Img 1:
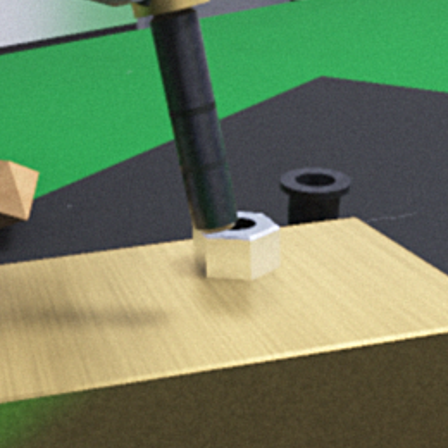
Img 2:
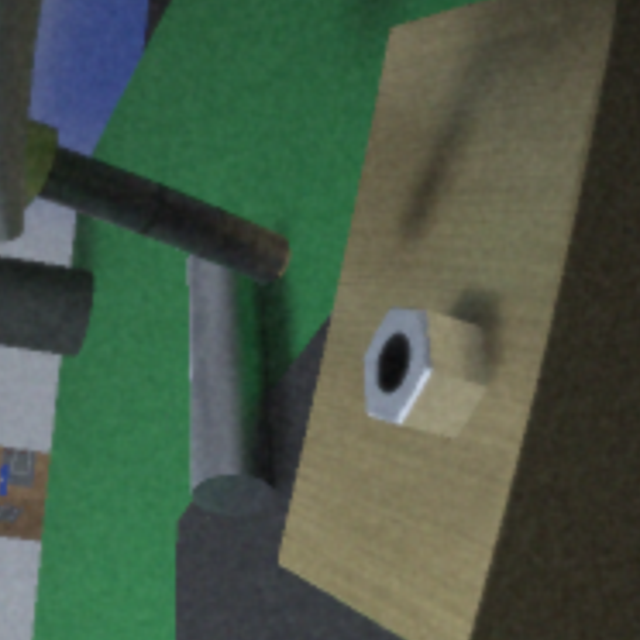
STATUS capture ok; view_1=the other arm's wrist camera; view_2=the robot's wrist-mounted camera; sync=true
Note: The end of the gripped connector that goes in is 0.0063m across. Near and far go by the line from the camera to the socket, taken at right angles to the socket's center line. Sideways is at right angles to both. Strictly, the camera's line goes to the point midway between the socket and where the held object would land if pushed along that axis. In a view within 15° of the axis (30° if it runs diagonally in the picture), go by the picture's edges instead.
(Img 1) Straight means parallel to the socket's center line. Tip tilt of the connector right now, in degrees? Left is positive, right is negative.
-10°
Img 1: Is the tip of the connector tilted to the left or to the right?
The tip is tilted to the right.
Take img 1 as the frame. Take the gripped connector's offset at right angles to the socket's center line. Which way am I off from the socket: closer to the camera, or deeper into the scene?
Closer to the camera.
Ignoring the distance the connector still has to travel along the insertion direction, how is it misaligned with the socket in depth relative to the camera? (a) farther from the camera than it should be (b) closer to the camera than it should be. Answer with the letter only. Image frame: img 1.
b
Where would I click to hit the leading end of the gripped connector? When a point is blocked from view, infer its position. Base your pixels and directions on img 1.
(216, 228)
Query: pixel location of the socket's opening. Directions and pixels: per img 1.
(235, 223)
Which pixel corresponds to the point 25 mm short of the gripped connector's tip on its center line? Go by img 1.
(179, 48)
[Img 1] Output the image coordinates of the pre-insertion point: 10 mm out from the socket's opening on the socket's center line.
(234, 164)
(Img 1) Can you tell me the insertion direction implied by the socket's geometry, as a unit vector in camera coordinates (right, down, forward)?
[0.07, 0.93, 0.35]
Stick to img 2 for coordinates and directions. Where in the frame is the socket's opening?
(393, 363)
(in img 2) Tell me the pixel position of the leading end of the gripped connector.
(279, 262)
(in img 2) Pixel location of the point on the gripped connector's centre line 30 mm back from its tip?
(37, 168)
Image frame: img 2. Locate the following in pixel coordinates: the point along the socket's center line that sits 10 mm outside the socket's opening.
(307, 340)
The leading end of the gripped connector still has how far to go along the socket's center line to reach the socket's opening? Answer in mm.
6.7 mm
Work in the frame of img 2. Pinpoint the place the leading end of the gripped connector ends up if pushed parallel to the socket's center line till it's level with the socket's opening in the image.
(331, 276)
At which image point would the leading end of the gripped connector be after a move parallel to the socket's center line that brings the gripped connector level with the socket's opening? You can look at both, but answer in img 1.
(217, 272)
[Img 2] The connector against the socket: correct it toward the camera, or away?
toward the camera
